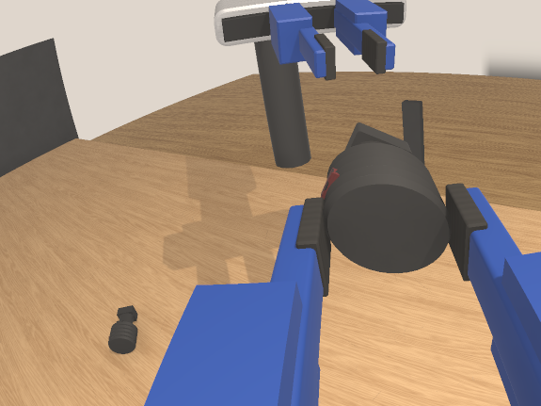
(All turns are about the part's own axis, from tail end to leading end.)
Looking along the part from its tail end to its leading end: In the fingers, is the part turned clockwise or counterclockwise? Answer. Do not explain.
Clockwise

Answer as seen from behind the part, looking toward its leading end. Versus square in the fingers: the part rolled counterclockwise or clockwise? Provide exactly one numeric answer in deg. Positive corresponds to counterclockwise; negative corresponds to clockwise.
-29
